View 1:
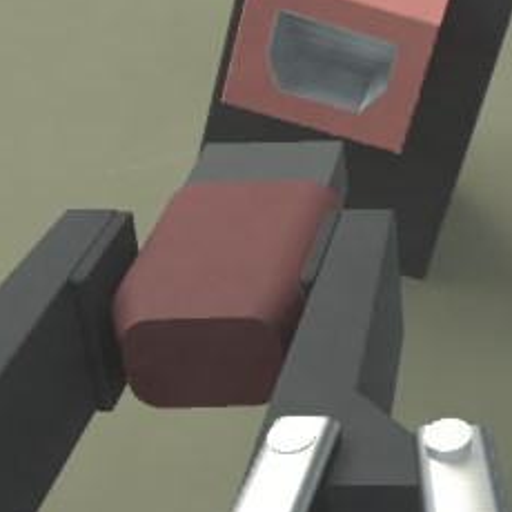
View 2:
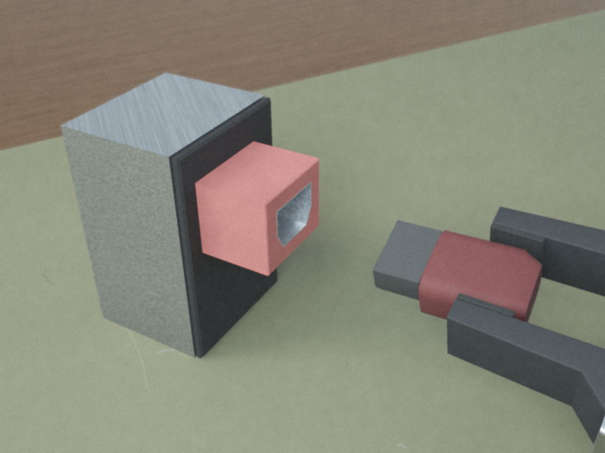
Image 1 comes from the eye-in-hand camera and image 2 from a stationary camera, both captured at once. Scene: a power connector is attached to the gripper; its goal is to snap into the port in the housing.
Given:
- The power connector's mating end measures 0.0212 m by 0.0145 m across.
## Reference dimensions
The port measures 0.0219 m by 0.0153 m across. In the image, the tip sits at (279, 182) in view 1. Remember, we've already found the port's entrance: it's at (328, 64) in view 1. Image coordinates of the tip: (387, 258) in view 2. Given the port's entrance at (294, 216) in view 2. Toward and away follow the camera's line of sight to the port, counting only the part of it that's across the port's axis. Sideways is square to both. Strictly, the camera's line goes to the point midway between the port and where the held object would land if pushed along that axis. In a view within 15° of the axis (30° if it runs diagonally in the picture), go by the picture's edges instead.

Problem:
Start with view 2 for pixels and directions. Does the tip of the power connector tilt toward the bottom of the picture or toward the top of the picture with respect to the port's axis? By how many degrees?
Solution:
2° down

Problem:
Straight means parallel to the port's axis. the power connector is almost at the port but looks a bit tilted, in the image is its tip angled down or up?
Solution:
its tip is angled down.

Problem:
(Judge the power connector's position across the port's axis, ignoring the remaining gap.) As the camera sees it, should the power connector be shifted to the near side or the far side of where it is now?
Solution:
the near side

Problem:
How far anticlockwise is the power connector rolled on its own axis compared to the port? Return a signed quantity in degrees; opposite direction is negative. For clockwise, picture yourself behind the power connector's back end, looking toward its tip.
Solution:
19

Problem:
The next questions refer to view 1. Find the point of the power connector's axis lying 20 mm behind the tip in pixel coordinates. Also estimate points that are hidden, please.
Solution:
(252, 249)

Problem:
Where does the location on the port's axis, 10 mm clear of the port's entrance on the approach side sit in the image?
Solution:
(317, 87)

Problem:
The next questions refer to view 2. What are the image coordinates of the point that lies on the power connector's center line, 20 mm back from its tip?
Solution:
(446, 274)

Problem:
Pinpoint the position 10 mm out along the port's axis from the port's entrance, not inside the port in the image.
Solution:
(320, 224)

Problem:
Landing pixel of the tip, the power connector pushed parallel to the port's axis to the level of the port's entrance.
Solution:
(295, 229)

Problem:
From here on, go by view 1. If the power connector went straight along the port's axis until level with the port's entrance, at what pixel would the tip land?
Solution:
(323, 91)
